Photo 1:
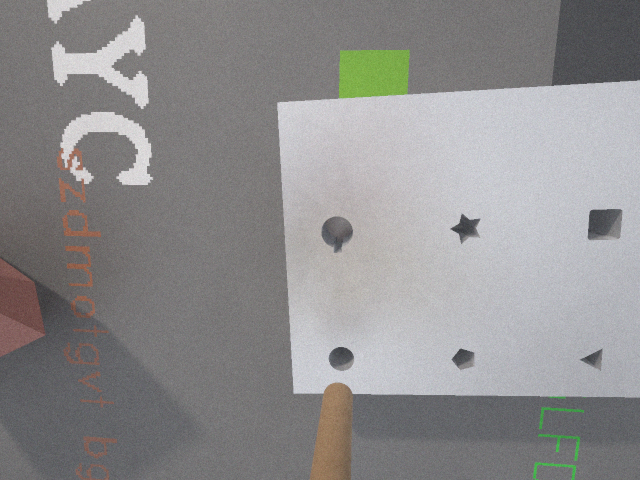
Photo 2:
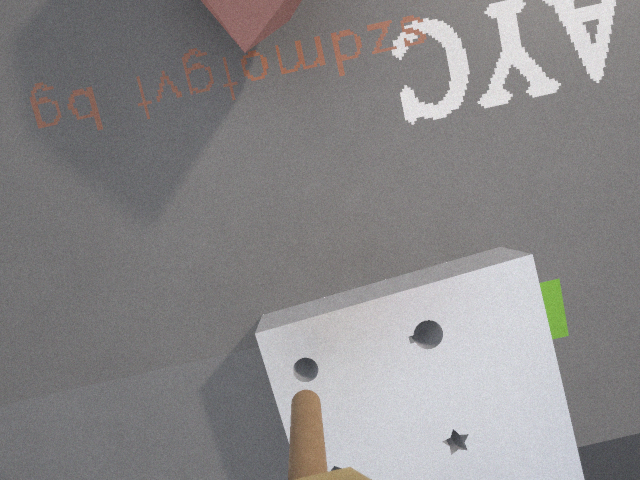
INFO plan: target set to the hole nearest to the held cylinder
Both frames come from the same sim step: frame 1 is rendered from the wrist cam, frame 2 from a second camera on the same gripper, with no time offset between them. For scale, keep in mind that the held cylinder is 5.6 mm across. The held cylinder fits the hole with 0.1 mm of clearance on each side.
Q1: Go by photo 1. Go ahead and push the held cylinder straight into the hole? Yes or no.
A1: Yes. It's lined up and straight, so push it straight in.
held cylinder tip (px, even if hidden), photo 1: [338, 394]
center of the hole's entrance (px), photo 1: [341, 359]
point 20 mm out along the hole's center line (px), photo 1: [336, 408]
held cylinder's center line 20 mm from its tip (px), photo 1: [331, 467]
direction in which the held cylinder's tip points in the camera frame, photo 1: [0.10, -0.16, 0.98]
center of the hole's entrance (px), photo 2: [305, 369]
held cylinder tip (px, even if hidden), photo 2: [305, 402]
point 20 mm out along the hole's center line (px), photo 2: [305, 414]
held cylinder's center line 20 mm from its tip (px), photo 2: [307, 468]
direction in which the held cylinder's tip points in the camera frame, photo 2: [-0.04, -0.10, 0.99]
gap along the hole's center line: 15 mm
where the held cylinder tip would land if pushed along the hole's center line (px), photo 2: [305, 369]
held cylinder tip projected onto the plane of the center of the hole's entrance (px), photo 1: [341, 358]
